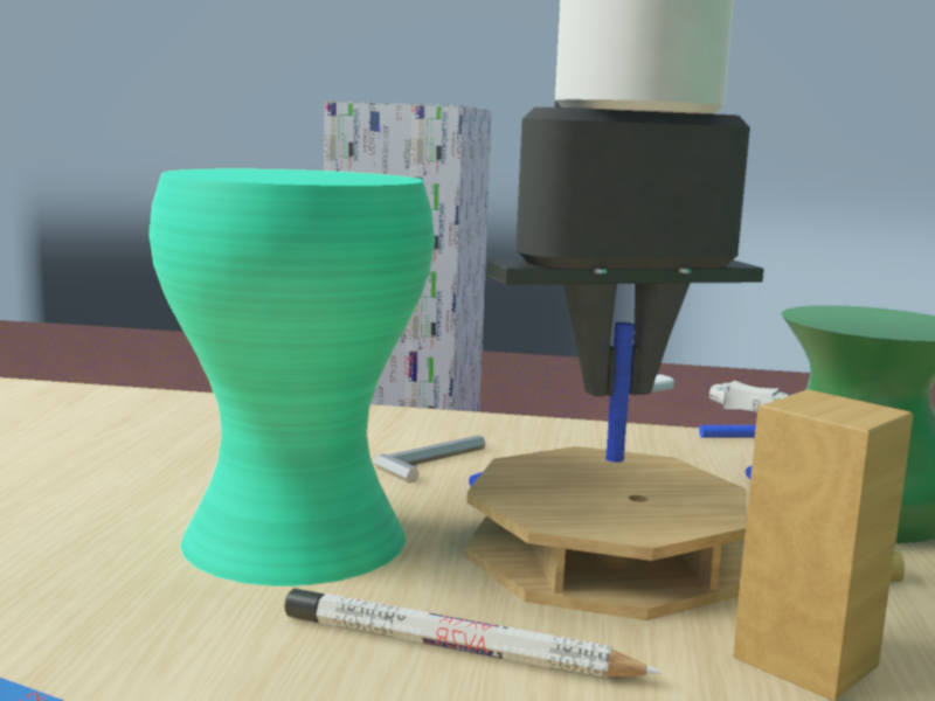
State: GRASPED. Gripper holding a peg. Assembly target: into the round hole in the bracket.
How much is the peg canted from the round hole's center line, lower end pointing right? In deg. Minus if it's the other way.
0
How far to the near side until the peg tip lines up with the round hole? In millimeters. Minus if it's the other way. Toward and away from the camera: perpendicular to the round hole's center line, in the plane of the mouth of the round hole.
-5.2
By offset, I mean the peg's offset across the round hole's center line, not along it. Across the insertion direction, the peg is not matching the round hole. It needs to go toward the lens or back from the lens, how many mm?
Back from the lens, 5.2 mm.
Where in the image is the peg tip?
(614, 459)
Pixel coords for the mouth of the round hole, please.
(638, 498)
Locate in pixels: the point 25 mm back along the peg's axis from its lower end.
(619, 398)
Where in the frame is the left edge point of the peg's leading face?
(605, 458)
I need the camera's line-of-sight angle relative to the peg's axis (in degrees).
72
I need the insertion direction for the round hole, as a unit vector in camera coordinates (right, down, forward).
[-0.04, 0.98, 0.22]
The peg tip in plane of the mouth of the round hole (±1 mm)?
no
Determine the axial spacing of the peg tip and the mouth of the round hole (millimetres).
17.0
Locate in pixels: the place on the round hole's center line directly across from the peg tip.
(641, 457)
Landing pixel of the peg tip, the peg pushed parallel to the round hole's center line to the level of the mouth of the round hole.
(611, 500)
